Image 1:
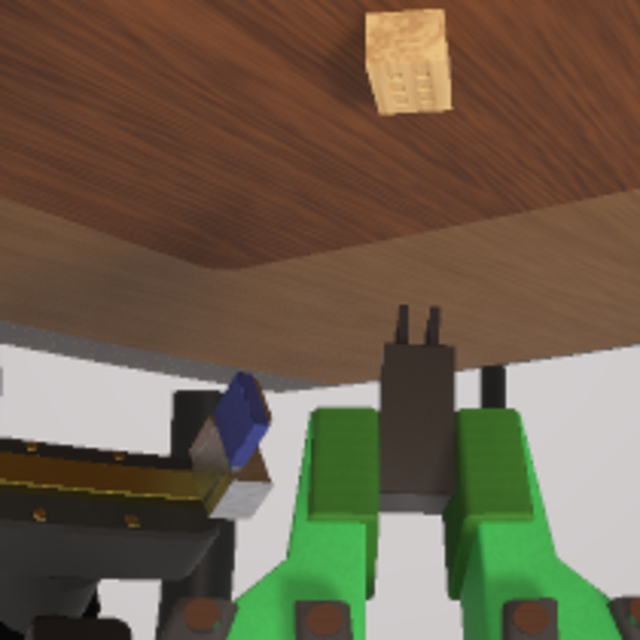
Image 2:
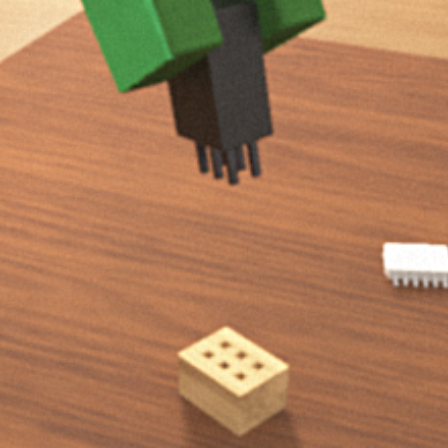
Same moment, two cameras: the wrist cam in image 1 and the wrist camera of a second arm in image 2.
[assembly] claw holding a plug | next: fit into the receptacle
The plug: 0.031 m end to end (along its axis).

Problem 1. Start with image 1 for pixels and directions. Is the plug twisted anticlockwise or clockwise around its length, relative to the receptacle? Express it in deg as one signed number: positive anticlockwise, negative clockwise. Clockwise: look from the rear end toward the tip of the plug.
-9

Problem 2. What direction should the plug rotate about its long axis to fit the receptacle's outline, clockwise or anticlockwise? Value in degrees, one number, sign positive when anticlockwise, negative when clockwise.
+9

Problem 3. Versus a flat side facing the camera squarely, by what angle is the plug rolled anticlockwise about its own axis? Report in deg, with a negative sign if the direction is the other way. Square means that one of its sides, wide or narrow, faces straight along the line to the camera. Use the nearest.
-4

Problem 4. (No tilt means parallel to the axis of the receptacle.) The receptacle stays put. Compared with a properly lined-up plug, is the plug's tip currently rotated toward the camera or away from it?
The tip is rotated 11° away from the camera.

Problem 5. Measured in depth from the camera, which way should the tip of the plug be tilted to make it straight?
Toward the camera

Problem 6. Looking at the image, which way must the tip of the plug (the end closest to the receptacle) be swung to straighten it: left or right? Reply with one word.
left

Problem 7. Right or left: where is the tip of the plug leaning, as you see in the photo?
right

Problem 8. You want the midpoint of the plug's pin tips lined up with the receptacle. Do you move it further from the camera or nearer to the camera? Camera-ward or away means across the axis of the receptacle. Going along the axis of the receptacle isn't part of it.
further

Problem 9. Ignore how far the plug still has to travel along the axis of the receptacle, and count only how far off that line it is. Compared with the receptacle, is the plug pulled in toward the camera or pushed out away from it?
Pulled in
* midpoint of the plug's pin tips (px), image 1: [416, 320]
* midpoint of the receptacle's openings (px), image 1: [411, 89]
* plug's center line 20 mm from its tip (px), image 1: [414, 435]
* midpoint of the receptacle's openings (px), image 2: [232, 360]
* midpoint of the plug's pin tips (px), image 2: [230, 174]
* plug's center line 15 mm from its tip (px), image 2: [218, 96]
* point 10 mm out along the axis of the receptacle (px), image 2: [233, 322]
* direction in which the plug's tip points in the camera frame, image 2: [0.13, 0.86, 0.49]
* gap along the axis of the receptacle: 44 mm
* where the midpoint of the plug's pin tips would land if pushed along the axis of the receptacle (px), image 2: [229, 358]
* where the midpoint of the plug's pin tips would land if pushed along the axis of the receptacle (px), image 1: [410, 86]

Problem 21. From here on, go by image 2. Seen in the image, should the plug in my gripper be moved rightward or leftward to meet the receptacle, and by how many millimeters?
Rightward, 1 mm
